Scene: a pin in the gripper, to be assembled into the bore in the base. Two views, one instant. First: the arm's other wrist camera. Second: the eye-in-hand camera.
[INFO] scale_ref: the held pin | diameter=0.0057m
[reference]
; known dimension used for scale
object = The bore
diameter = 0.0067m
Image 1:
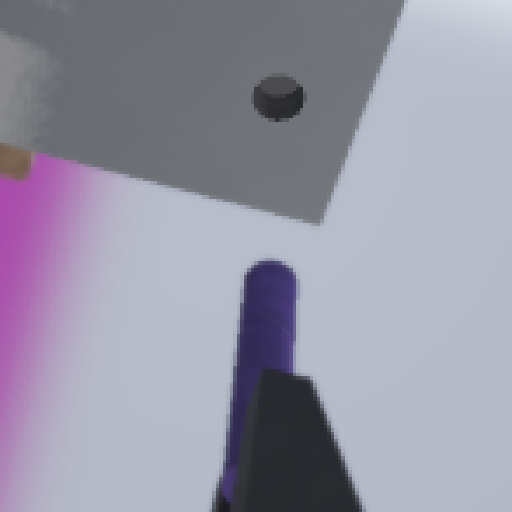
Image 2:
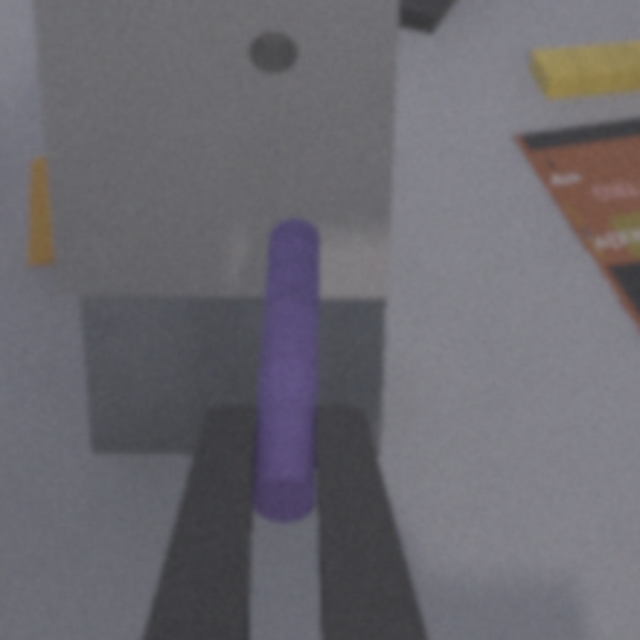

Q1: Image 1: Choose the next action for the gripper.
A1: Tilt the pin's rear end 2 deg to the right and 2 deg away from the viewer, pivoting on its tip. Shift the pin 1.1 mm to the right and 3.1 mm toward the viewer. Then push it straight in.
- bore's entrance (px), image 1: [278, 98]
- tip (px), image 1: [270, 282]
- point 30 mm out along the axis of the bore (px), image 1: [280, 219]
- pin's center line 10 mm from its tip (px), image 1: [266, 337]
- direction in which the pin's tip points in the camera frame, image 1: [0.07, -0.43, 0.90]
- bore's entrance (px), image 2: [273, 52]
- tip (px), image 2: [294, 238]
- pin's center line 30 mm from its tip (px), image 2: [283, 481]
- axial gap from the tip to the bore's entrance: 37.7 mm
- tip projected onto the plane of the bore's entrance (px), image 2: [297, 53]
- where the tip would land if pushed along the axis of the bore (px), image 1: [269, 119]
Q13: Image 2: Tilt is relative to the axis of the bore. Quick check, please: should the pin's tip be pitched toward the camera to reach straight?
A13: No
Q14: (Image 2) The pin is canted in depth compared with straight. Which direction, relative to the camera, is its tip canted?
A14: Toward the camera
